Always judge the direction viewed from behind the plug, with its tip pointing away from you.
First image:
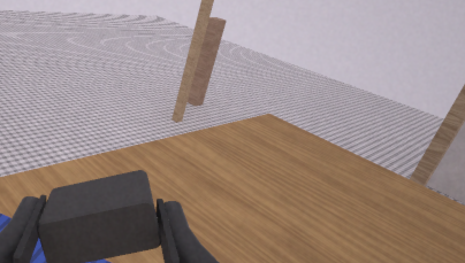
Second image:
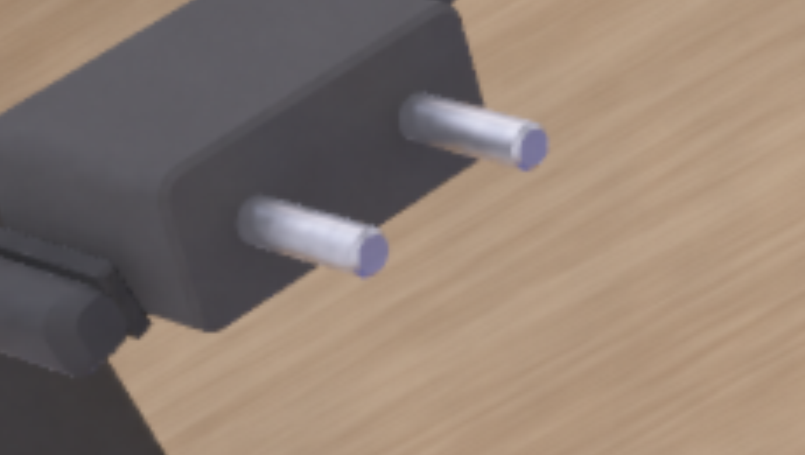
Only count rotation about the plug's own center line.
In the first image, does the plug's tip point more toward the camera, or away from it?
away
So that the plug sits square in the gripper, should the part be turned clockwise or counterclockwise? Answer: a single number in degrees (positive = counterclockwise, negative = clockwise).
-15
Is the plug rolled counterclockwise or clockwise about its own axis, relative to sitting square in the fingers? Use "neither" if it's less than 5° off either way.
counterclockwise
